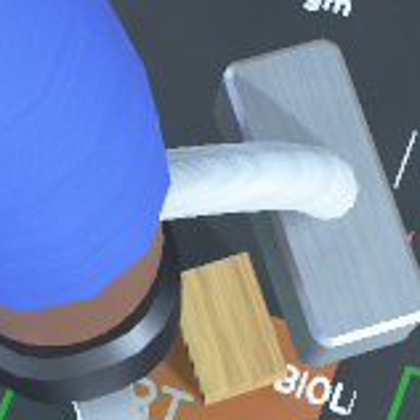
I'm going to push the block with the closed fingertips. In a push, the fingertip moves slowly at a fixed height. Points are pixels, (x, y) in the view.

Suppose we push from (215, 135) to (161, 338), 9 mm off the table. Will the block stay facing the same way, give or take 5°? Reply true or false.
false

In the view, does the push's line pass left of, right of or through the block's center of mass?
Left of it

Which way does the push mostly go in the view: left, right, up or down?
down
